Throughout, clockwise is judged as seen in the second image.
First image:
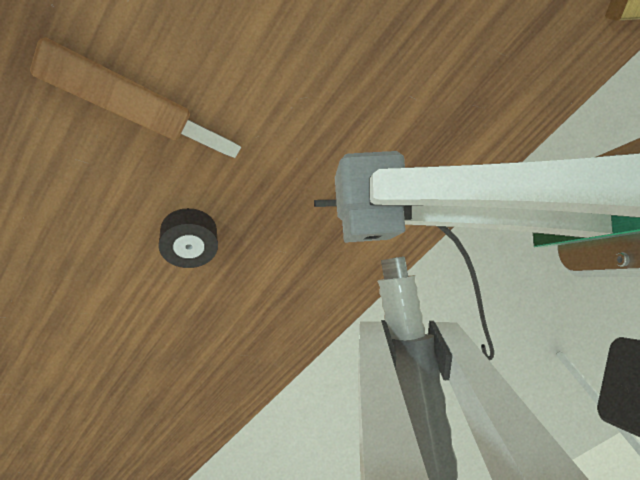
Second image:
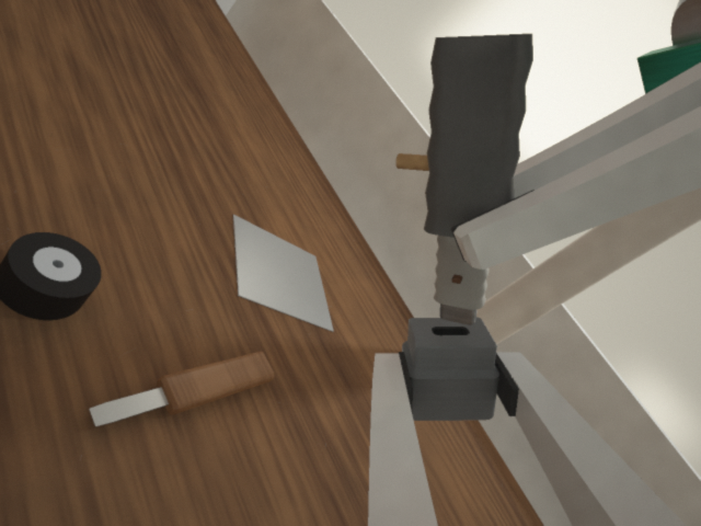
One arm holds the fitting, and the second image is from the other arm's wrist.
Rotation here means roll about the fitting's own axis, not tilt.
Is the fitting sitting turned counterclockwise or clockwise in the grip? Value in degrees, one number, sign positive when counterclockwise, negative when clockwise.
-28
